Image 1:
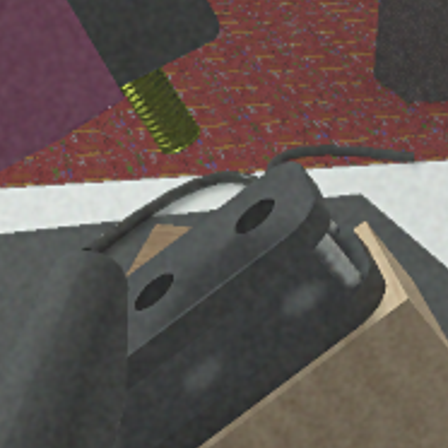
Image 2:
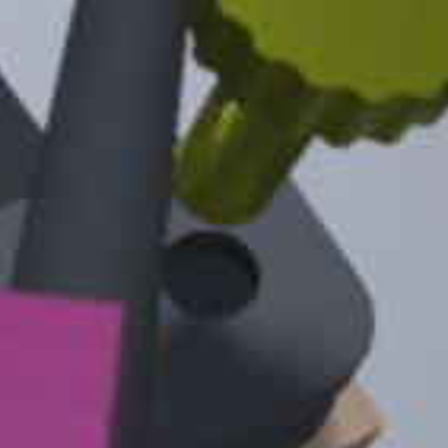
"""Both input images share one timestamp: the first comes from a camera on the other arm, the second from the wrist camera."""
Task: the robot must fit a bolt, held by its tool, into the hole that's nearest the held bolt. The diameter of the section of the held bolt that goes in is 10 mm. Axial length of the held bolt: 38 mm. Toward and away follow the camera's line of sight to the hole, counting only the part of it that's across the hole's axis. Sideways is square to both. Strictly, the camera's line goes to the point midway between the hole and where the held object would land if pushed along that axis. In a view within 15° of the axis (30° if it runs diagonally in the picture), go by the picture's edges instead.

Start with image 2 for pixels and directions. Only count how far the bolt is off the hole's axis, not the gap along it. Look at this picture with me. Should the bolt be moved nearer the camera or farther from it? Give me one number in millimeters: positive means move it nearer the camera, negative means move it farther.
-0.9 mm

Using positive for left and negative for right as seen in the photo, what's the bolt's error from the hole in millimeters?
+1.4 mm

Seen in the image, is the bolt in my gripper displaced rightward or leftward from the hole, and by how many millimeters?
Leftward, 1.4 mm

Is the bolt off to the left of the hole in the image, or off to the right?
It's off to the left.

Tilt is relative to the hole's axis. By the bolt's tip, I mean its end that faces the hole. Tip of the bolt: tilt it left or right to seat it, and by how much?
Right by 9°

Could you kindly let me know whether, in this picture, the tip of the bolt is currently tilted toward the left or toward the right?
The tip is tilted toward the left.

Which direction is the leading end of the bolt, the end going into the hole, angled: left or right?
left

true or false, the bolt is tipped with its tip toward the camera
true

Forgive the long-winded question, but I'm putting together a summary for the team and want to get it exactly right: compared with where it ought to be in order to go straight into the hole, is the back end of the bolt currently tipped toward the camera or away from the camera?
Away
